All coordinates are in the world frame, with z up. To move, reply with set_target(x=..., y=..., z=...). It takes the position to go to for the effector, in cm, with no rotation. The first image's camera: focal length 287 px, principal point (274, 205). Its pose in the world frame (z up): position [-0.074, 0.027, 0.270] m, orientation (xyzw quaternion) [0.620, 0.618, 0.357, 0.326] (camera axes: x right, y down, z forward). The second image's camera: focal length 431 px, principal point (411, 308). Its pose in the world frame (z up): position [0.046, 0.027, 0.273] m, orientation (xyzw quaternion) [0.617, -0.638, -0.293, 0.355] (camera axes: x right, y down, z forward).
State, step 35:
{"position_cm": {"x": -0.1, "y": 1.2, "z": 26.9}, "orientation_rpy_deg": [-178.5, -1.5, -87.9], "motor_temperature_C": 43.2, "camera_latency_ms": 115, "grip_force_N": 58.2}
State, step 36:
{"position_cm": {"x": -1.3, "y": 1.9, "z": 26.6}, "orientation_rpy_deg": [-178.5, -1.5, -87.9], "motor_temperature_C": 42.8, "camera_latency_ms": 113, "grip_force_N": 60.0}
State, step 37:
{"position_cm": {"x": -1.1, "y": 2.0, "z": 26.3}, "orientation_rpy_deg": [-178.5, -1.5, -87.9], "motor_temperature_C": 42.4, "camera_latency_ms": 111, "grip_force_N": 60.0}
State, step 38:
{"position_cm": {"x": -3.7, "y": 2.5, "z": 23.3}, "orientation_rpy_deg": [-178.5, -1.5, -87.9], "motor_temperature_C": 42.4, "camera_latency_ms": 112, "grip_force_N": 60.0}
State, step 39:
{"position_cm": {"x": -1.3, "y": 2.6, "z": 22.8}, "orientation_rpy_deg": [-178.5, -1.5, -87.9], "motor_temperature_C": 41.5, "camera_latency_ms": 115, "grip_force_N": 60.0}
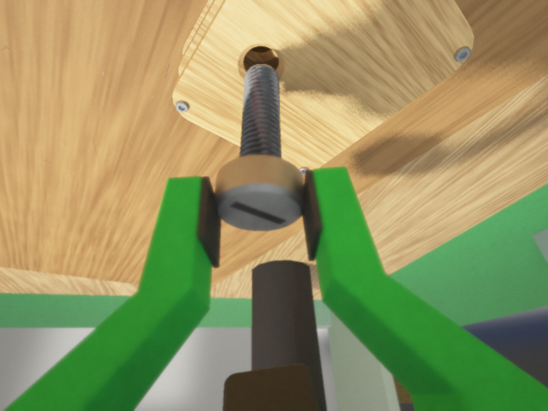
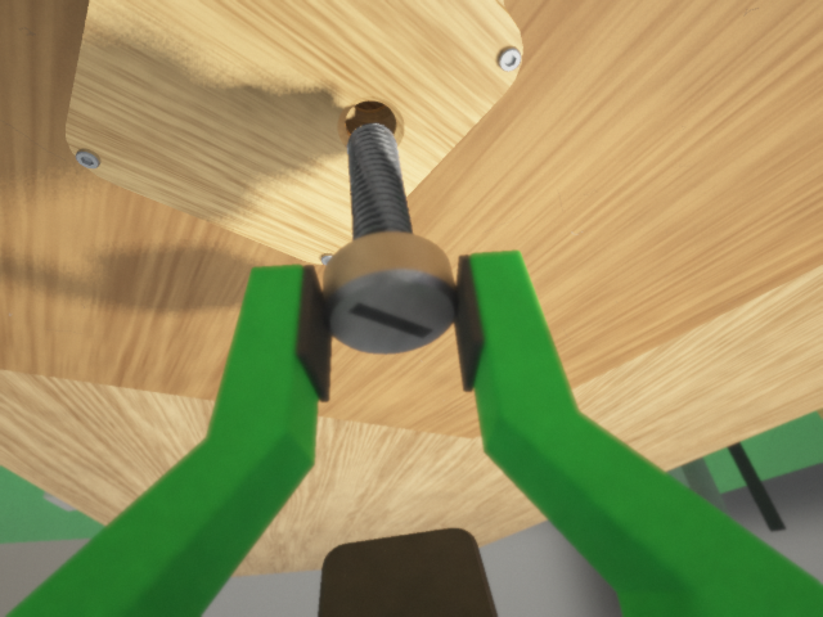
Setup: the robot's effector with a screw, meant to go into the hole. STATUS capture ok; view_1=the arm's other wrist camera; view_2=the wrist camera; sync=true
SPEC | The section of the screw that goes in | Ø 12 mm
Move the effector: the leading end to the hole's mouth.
set_target(x=-1.3, y=2.6, z=22.1)
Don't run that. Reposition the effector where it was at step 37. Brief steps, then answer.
Now at {"x": -1.3, "y": 2.6, "z": 22.8}
Move by {"x": 0.2, "y": -0.6, "z": 3.5}
x: -1.3 + 0.2 = -1.1
y: 2.6 - 0.6 = 2.0
z: 22.8 + 3.5 = 26.3
=> set_target(x=-1.1, y=2.0, z=26.3)
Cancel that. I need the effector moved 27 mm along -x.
set_target(x=-4.0, y=2.6, z=22.8)
